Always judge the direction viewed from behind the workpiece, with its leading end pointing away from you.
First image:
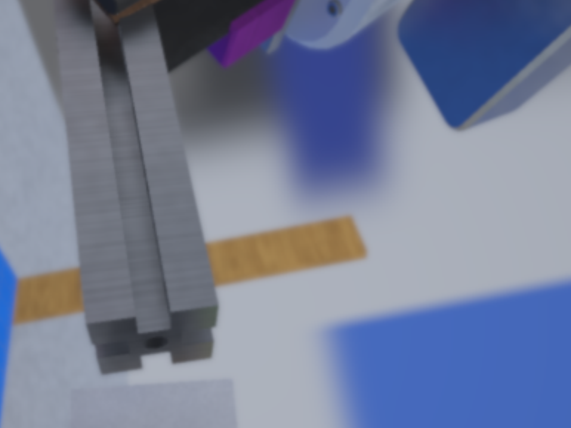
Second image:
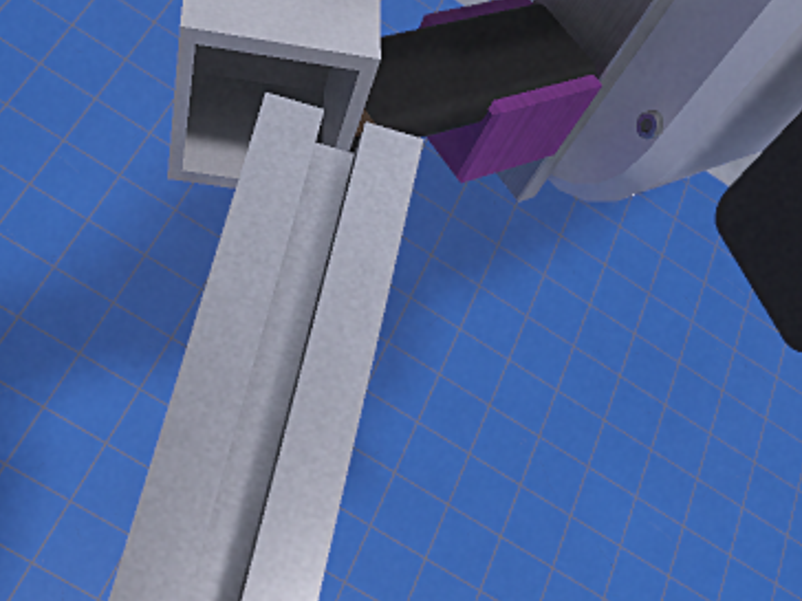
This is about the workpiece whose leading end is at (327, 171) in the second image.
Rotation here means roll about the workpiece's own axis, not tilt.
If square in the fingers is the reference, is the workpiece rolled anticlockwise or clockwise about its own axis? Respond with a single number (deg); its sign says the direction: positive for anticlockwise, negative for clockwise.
-6

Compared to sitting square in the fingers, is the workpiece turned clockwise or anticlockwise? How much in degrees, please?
clockwise, 6°
